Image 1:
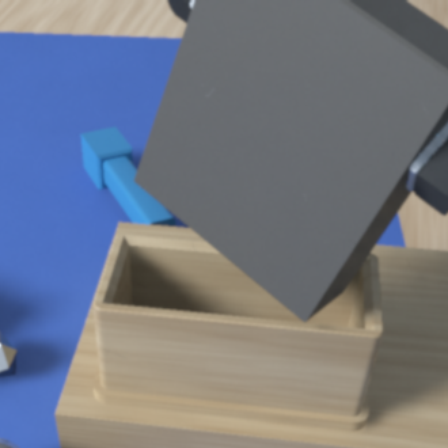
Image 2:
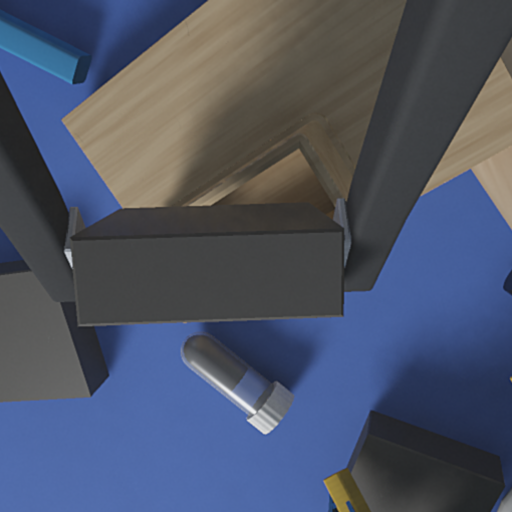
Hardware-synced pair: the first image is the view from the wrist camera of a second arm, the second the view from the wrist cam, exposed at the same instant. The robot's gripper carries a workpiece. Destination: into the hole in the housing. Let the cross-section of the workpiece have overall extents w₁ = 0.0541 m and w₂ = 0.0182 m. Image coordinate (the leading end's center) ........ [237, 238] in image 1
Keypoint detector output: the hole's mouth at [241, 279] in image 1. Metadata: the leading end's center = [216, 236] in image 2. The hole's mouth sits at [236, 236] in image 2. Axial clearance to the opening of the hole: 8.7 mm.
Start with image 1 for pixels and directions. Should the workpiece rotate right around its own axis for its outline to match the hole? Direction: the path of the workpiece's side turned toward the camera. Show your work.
Across its leading end, its midline runs from [158, 174] to [321, 307]
Matched to the hole, that would run from [133, 200] to [336, 276]
So it's rolled about 32° left
Answer: yes

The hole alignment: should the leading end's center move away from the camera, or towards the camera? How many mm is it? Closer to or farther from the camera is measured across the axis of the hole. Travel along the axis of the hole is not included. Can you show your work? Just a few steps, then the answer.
Image 1: leading end at [237, 238], hole at [241, 279]
Image 2: leading end at [216, 236], hole at [236, 236]
Let g be the gap along the axis, d the offset away from image 1's camera, and s the offset to the right in image 1
s ≈ -1.7 mm
In image 1 it looks 9.5 mm out along the axis: 0.79 g + 0.61 d = 9.5
In image 2 it looks -4.6 mm across the axis (right is positive): -0.97 d + 0.25 s = -4.6
Solving: g = 8.7 mm, d = 4.3 mm
Answer: towards, 4.3 mm

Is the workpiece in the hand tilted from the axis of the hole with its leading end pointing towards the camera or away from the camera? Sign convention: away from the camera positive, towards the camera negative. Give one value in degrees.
1

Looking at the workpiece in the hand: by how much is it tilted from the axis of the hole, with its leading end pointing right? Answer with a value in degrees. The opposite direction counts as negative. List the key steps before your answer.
Leading end at [237, 238]
50 mm back along its center line: [336, 40]
If it were straight, that would be at [255, 20]
The difference has a component of 82.6 px right
At about 5.25 px/mm, that's 82.6 / 5.25 = 15.7 mm
Its rear end leans asin(15.7 / 50) = 18° that way, so its leading end points left
Answer: -18
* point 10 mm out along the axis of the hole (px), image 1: [244, 245]
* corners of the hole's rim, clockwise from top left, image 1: [129, 239], [363, 260], [366, 324], [110, 299]
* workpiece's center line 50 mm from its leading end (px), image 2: [211, 269]
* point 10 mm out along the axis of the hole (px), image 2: [227, 246]
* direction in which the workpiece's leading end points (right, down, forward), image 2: [-0.03, -0.22, 0.97]
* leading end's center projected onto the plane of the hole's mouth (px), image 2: [224, 227]
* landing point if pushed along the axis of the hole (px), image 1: [235, 268]

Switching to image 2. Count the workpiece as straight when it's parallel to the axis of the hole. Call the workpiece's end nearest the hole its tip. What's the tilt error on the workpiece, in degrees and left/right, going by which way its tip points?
16° left

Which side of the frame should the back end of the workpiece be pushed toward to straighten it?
Left
